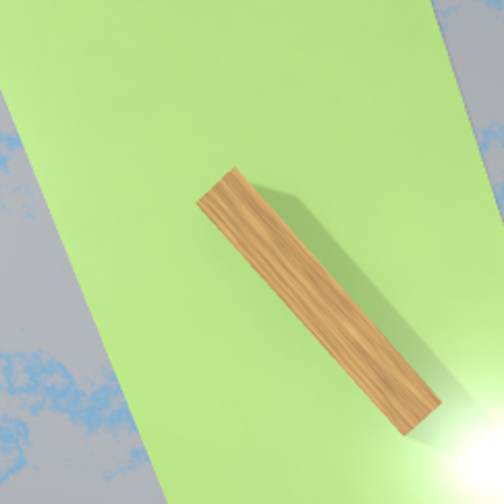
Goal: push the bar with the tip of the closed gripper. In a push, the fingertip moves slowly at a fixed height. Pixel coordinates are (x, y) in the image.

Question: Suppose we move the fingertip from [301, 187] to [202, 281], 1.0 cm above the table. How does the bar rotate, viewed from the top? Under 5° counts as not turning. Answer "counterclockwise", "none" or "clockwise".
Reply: counterclockwise
